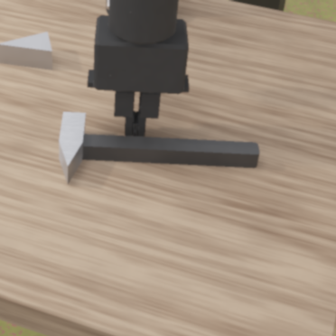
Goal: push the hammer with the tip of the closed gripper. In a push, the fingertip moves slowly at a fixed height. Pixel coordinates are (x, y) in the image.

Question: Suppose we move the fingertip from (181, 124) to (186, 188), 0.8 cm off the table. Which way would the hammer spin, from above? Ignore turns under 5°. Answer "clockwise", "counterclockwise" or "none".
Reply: clockwise
